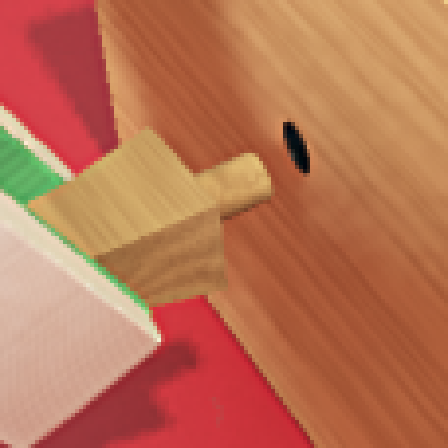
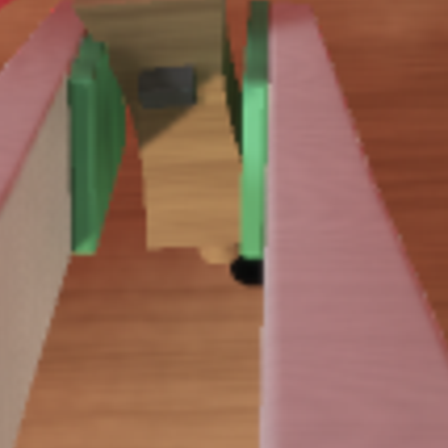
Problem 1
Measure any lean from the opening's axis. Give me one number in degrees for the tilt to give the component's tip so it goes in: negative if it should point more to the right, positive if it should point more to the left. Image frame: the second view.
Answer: +3.1°
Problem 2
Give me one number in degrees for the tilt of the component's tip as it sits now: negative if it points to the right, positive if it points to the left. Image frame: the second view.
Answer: -3.1°
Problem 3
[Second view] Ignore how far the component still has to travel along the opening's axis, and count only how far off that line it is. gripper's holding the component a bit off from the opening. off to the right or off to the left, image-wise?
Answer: to the left
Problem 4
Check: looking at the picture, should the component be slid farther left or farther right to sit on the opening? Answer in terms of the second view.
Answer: Farther right
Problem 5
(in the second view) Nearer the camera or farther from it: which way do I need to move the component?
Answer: Farther from it.
